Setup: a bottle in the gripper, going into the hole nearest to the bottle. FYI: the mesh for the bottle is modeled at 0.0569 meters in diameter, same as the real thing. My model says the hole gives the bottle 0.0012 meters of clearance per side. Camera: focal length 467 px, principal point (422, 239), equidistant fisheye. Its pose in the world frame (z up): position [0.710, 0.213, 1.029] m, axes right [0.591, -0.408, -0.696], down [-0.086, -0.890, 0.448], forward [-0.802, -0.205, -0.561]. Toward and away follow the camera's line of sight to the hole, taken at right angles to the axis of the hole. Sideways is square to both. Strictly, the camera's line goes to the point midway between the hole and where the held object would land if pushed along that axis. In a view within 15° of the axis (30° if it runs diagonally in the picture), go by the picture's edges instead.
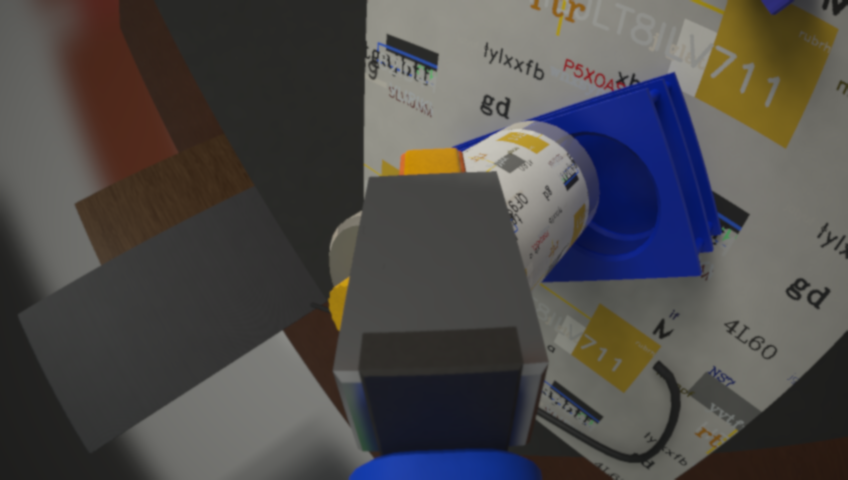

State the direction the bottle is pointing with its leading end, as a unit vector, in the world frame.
[-0.12, 0.02, -0.99]
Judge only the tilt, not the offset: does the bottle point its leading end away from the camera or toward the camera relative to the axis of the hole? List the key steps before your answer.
Leading end at (540, 181)
20 mm back along its center line: (520, 198)
If it were straight, that would be at (515, 198)
The difference has a component of 3.8 px toward the camera
At about 1.74 px/mm, that's 3.8 / 1.74 = 2.2 mm
Its back end leans asin(2.2 / 20) = 6° that way, so its leading end points away from the camera
Answer: away
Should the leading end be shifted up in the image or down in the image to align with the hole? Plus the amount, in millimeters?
down, 21.5 mm
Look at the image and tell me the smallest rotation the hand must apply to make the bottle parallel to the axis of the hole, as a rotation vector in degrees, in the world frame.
[-1, -7, 0]
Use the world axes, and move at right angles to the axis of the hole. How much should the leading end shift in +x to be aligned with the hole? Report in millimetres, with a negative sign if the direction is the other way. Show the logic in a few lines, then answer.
Move down in the image ≈ 21.5 mm, along [0.37, -0.93, 0.00]
Move away from the camera ≈ -10.0 mm, along [-0.93, -0.37, 0.00]
x: 21.5 × 0.37 + -10.0 × -0.93 = 17.3 mm
Answer: +17.3
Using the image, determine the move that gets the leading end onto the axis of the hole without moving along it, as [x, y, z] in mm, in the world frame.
[17.3, -16.3, 0.0]
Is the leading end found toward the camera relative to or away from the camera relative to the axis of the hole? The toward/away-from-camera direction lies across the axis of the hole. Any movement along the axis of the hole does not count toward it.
away
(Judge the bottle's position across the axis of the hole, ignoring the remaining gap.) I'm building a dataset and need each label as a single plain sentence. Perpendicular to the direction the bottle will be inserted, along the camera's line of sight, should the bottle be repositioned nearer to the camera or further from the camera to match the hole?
It should be repositioned nearer to the camera.
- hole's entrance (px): (595, 199)
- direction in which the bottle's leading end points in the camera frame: [0.61, -0.45, 0.65]
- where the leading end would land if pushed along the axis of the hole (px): (553, 172)
